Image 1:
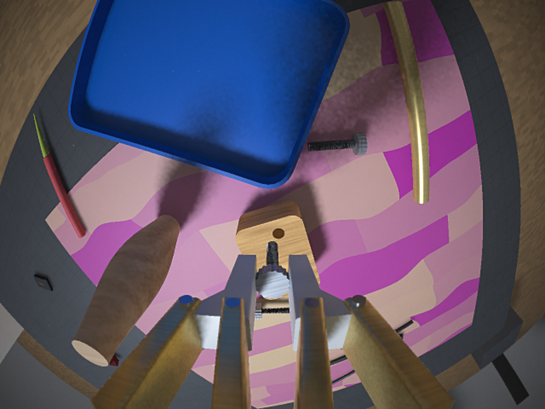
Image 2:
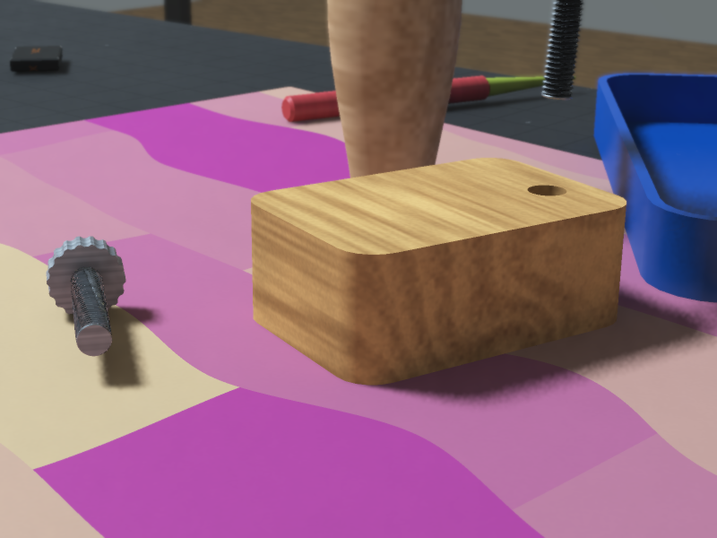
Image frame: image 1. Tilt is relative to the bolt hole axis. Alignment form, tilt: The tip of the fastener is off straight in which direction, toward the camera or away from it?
The tip is off straight by 5° away from the camera.

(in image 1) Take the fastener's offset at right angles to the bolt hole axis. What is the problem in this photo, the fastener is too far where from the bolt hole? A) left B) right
A

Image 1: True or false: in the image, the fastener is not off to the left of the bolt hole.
False

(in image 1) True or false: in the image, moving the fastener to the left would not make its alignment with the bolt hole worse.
False

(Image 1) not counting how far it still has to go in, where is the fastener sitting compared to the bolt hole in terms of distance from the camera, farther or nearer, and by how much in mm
nearer, 2.8 mm

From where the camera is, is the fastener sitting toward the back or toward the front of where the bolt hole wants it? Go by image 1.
front

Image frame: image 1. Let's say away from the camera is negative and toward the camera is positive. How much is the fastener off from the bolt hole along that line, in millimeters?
+2.8 mm
